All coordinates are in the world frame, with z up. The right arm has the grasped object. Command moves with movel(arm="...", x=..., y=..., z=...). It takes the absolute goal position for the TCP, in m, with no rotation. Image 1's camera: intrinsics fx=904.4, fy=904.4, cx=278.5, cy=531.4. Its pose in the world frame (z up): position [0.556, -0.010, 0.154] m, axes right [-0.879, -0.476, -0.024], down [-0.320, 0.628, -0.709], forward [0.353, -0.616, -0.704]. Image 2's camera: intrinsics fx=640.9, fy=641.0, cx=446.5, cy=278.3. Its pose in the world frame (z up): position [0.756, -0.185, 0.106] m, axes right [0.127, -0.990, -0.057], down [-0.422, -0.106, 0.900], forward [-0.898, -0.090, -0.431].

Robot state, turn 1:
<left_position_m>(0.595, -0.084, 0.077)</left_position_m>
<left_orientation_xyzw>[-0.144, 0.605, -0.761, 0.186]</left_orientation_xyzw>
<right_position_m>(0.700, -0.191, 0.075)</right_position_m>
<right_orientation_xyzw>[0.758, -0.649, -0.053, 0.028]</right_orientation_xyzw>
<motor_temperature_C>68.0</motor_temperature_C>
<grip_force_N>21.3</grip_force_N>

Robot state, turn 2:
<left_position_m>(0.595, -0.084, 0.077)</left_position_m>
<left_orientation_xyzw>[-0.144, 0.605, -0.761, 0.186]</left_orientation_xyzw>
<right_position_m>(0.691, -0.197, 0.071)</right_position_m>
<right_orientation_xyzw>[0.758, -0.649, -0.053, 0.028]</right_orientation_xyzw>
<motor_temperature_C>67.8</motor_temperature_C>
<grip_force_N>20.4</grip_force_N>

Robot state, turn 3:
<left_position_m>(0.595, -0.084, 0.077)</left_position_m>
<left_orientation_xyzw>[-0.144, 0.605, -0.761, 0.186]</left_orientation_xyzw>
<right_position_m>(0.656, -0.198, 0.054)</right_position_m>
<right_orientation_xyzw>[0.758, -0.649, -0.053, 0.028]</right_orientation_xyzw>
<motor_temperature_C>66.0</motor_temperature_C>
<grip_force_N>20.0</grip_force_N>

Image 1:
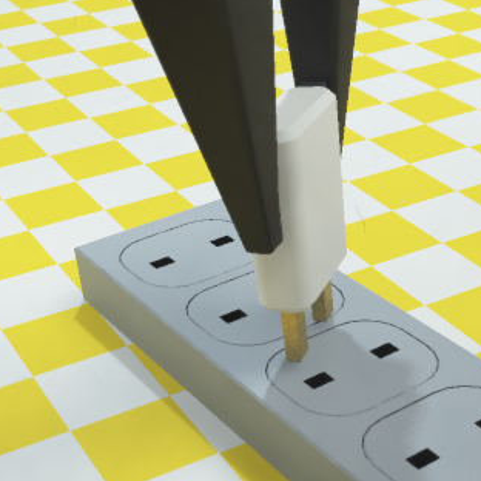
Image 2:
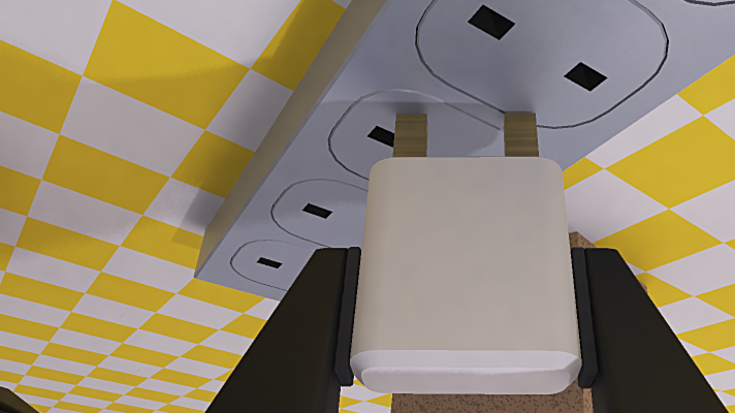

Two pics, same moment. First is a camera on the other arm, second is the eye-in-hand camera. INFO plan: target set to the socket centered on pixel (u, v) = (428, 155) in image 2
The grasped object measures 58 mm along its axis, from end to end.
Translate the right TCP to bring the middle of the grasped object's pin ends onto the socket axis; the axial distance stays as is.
movel(arm="right", x=0.641, y=-0.192, z=0.054)
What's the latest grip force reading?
20.0 N
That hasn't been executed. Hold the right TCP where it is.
movel(arm="right", x=0.656, y=-0.198, z=0.054)
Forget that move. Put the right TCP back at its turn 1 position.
movel(arm="right", x=0.700, y=-0.191, z=0.075)
